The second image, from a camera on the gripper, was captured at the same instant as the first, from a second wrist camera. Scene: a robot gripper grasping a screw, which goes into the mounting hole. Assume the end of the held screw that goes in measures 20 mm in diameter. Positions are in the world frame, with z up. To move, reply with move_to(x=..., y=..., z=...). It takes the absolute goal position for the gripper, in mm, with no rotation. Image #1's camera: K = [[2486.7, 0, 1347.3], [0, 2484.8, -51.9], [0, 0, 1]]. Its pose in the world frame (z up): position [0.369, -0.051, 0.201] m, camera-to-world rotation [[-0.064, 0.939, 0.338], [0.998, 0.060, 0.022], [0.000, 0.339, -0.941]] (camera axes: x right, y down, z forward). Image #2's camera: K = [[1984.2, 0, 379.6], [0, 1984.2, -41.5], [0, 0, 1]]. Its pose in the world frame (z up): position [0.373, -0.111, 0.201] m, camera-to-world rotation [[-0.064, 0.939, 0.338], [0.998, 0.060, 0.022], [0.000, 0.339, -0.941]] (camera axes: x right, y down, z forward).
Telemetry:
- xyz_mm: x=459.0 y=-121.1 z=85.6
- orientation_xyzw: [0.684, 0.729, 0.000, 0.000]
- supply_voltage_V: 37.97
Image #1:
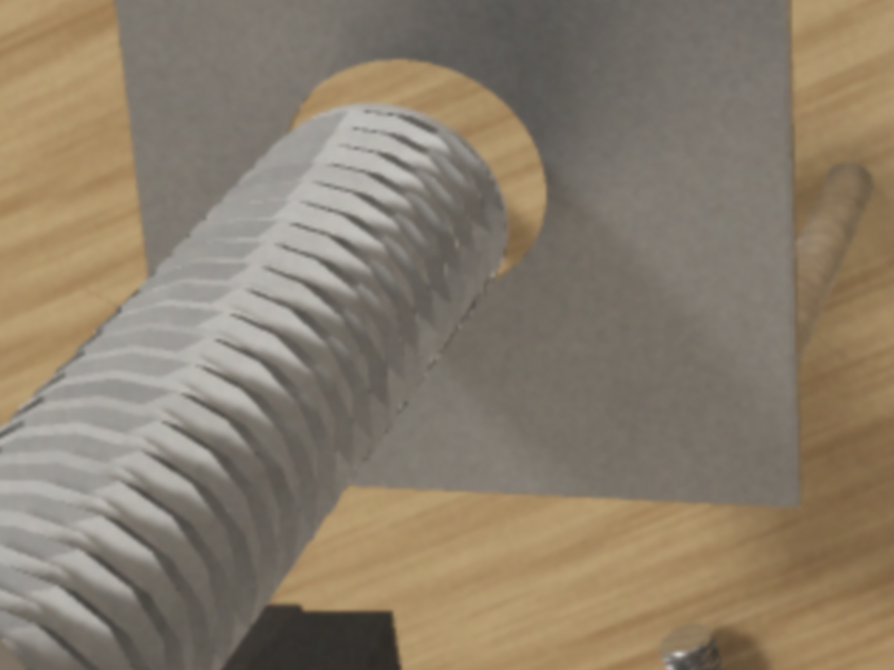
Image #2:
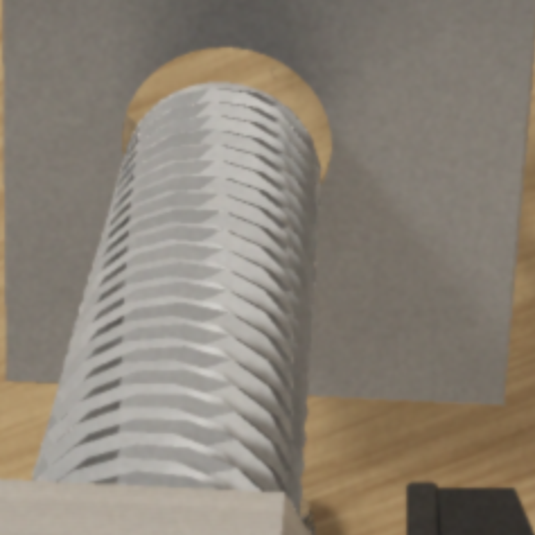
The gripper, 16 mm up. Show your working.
Now at x=459.0 y=-121.1 z=85.6
Move by x=0.0 y=0.0 z=16.0
x: 459.0 + 0.0 = 459.0
y: -121.1 + 0.0 = -121.1
z: 85.6 + 16.0 = 101.6
Answer: move_to(x=459.0, y=-121.1, z=101.6)
